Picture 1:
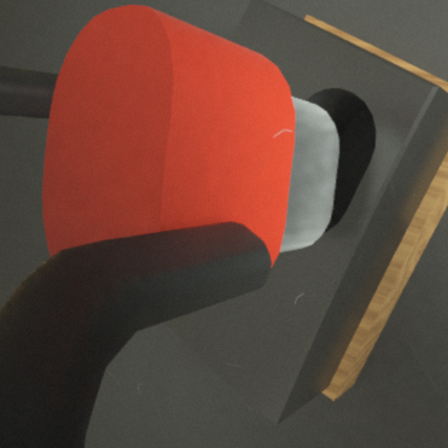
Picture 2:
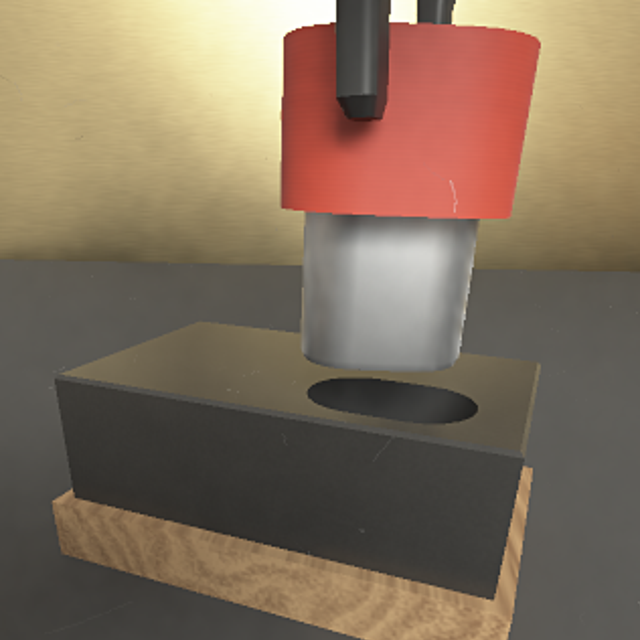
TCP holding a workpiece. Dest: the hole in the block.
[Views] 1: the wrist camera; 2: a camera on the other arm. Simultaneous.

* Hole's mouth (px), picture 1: [318, 161]
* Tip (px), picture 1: [299, 175]
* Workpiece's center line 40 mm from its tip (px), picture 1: [122, 162]
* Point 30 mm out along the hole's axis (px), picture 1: [216, 150]
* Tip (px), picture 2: [378, 357]
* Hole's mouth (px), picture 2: [390, 398]
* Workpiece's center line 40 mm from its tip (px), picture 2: [403, 85]
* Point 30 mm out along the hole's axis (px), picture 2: [407, 218]
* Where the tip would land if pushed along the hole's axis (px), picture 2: [374, 399]
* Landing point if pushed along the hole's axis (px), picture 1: [320, 176]
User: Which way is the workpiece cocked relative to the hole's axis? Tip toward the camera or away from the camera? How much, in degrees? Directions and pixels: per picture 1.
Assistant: 0°
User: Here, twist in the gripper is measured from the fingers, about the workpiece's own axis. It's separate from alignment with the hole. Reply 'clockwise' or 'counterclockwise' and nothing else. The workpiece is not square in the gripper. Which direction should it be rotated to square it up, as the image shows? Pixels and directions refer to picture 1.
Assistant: clockwise
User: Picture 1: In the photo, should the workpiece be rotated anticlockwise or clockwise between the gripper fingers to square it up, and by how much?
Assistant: It should be rotated 22° clockwise between the fingers.
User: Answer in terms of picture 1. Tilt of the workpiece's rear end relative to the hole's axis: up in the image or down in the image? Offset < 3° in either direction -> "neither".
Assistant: neither
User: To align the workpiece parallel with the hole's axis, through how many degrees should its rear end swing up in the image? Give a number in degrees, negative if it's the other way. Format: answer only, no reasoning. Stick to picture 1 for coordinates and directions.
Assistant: -1
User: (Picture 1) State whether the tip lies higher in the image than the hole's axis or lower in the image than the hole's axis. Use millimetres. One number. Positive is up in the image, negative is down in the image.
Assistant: -3
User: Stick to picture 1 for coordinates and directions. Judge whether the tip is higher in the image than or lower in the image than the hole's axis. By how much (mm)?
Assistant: Lower, 3 mm
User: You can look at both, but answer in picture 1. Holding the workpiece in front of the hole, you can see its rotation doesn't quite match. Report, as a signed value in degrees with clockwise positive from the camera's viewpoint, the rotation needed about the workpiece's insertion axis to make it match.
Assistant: +22 degrees
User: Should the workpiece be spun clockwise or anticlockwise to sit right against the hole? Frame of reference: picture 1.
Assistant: clockwise
